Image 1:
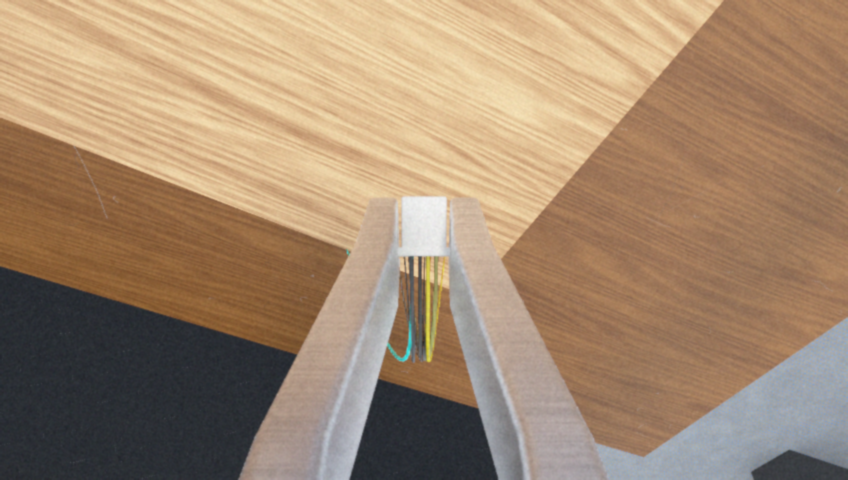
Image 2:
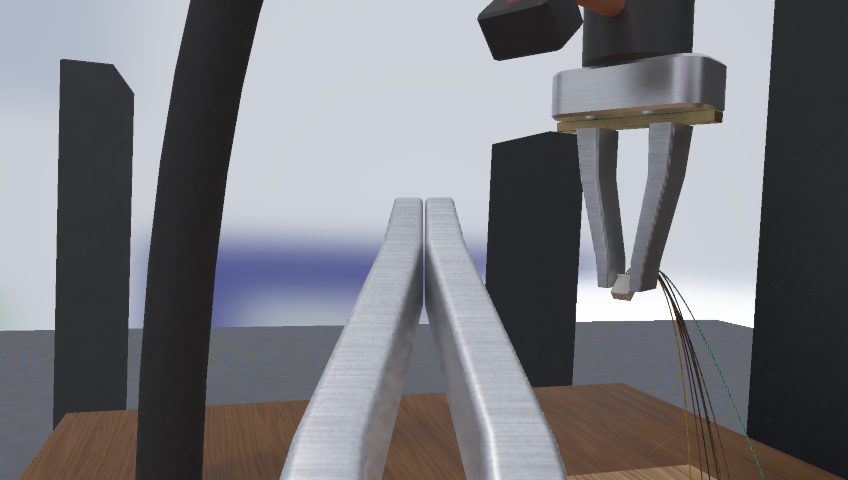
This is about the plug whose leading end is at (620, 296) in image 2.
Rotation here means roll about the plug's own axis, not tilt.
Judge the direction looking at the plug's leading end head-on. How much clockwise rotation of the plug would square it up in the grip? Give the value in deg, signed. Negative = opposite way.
0
